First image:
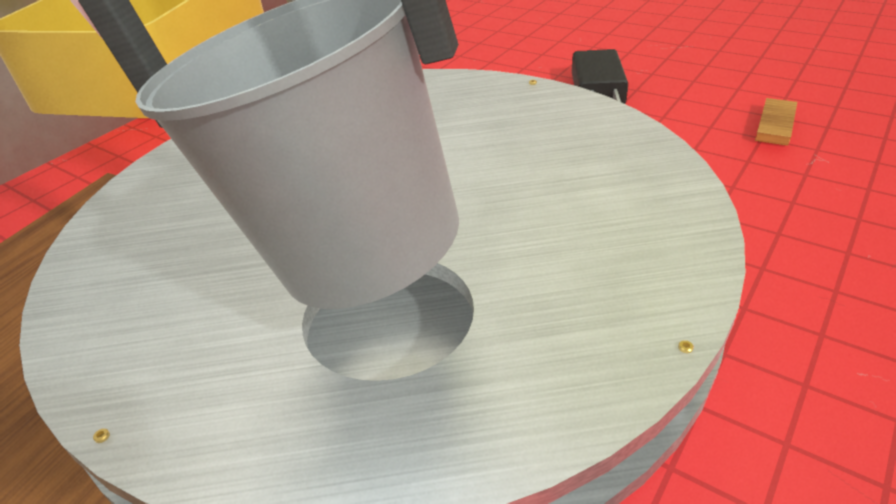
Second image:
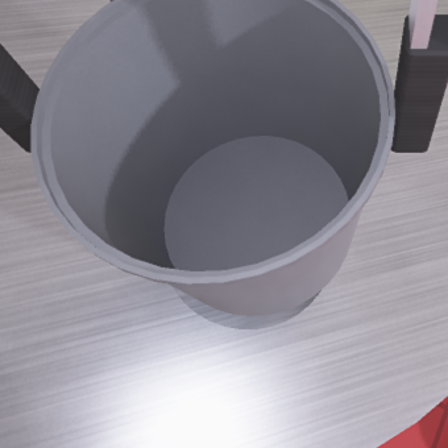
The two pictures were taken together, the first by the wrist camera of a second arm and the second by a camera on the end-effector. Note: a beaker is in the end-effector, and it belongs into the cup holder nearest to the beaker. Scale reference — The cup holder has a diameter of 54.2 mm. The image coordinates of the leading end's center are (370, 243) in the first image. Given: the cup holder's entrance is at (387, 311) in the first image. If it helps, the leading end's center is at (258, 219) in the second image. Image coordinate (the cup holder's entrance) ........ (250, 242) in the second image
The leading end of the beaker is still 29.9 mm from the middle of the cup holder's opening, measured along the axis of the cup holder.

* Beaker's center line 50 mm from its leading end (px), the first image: (291, 77)
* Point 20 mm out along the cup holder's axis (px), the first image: (378, 263)
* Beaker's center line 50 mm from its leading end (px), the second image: (224, 131)
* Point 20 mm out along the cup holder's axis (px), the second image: (256, 222)
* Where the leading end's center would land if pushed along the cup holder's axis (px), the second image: (249, 250)
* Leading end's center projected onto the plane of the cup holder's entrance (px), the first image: (385, 317)

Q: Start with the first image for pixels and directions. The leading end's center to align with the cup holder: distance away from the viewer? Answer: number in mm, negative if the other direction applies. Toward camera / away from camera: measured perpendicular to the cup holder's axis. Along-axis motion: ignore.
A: 2.3

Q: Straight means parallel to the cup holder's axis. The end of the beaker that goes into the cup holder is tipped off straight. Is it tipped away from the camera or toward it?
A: toward

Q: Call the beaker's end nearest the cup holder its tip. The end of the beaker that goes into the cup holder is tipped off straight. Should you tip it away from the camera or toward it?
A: away

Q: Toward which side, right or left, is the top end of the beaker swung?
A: left
